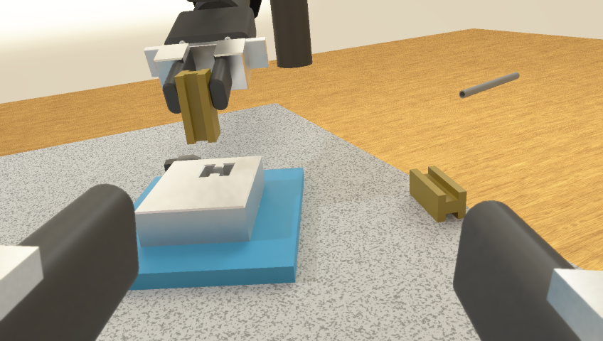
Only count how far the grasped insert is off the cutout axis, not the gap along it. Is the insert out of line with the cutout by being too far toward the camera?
No
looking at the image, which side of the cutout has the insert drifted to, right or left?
left
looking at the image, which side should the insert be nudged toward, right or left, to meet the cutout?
right
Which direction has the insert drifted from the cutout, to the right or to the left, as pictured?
It has drifted to the left.
